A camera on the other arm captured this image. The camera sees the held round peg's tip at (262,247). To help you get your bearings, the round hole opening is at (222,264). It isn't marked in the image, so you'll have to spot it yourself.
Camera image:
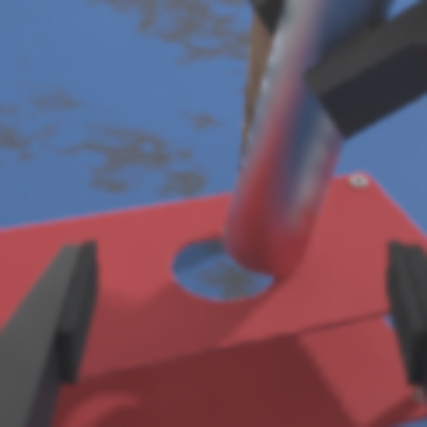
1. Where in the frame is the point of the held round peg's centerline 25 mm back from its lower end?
(285,173)
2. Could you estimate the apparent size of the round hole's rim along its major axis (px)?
104
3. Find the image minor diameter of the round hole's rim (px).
63
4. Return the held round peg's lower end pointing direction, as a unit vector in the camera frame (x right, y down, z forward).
[-0.19, 0.75, 0.63]
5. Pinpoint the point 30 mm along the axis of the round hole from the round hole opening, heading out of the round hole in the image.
(232,153)
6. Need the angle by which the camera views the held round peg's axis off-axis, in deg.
42.6
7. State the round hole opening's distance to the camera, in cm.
25.0 cm
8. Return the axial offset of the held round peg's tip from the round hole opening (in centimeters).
0.2
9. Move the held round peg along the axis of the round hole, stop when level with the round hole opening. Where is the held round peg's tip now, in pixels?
(261,255)
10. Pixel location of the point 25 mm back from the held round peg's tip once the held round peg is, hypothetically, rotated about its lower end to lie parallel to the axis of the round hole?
(271,156)
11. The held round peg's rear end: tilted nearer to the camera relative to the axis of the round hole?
Yes
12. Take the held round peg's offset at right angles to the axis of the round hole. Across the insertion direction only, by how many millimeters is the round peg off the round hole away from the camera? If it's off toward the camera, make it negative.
+5 mm
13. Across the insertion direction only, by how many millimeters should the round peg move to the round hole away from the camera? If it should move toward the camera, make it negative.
-5 mm
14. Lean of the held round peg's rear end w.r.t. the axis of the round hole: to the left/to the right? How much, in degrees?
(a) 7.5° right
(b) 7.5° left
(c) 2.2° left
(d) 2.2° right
a
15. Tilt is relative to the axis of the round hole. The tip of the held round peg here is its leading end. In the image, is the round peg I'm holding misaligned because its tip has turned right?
No
